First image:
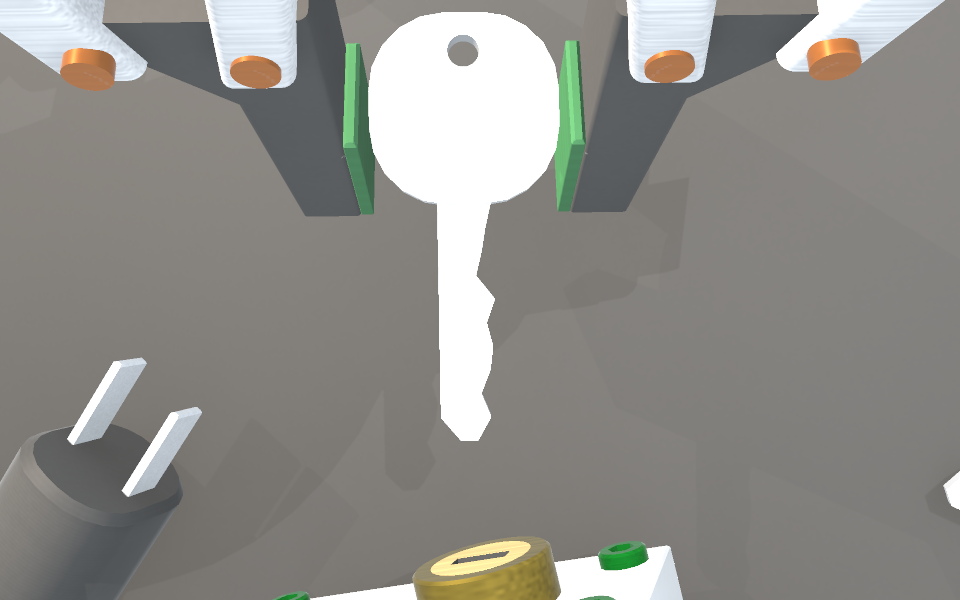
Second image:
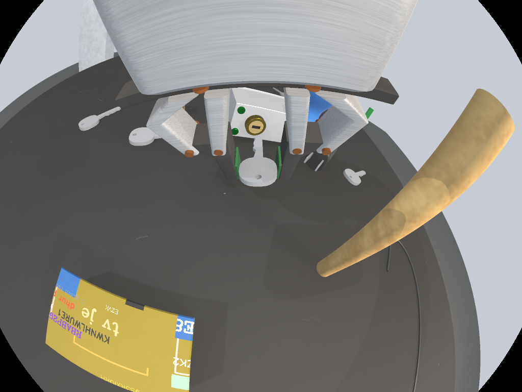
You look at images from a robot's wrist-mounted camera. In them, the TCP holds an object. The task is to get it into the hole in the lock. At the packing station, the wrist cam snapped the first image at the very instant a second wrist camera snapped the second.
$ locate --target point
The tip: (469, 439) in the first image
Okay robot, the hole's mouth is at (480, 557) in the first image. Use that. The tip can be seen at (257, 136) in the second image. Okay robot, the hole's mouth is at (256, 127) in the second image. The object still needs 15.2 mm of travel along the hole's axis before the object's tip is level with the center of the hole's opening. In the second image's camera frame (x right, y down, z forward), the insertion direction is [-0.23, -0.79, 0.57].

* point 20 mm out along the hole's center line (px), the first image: (445, 406)
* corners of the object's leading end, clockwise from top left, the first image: (461, 437), (477, 437), (478, 440), (461, 441)
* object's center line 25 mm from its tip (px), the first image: (466, 244)
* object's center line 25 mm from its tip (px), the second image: (257, 154)
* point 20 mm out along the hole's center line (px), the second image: (261, 140)
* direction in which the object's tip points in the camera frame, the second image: [-0.02, -0.76, 0.65]
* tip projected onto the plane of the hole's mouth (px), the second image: (253, 126)
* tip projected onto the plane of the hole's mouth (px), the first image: (496, 555)
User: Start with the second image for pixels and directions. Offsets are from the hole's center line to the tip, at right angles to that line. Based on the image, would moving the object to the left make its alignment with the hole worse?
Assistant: Yes
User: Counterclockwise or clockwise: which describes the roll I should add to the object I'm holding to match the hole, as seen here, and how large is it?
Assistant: Clockwise, 19°.
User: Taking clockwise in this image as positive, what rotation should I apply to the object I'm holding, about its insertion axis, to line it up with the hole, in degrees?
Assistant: +19°
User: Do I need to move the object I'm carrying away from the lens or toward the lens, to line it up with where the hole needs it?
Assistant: I need to move it away from the lens.
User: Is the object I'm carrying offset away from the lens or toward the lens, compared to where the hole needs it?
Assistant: It's offset toward the lens.
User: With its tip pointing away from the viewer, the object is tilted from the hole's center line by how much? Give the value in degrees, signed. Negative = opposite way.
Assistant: 8
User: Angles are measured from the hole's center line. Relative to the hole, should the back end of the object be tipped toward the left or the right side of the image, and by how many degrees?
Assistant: Toward the right side, 10 degrees
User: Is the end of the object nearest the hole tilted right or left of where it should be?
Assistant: right
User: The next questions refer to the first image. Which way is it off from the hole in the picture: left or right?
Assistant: Right
